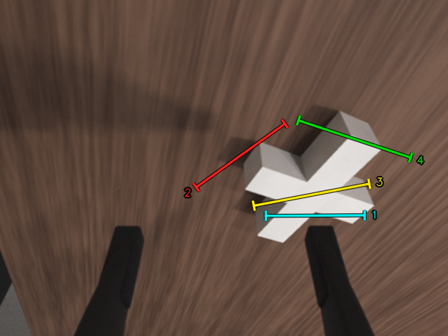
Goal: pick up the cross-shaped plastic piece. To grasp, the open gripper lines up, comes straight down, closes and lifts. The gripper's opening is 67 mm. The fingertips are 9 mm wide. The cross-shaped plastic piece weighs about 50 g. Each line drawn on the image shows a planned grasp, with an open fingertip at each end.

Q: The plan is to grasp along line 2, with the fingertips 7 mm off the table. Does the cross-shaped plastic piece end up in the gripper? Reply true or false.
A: false
